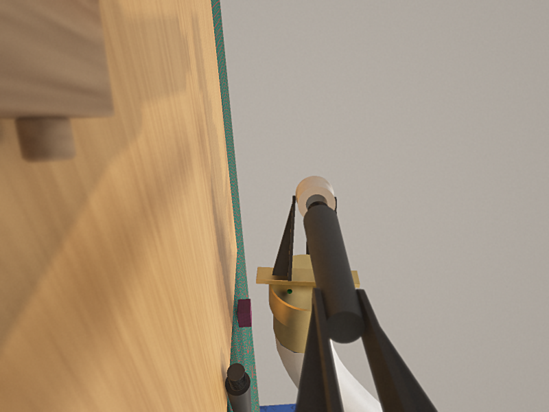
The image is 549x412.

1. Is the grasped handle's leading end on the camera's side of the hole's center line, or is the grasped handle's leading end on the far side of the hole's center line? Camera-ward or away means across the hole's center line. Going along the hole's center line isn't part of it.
camera's side
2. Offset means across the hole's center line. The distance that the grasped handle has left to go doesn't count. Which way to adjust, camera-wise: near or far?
Far.
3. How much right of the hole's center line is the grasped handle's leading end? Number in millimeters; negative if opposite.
0.0
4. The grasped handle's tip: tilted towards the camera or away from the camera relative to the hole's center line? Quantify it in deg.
0°
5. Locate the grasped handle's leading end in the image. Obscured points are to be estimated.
(318, 211)
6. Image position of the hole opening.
(316, 204)
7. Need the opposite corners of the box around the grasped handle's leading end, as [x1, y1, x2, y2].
[307, 201, 328, 220]
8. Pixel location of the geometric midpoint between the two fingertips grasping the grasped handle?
(336, 295)
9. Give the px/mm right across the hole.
1.3
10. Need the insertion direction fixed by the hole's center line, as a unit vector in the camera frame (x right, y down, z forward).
[0.04, -0.34, 0.94]
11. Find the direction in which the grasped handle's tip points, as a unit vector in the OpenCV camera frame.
[0.04, -0.33, 0.94]
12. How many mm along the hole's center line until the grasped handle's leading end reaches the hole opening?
19.7 mm
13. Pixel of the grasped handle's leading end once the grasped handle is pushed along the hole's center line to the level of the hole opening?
(316, 202)
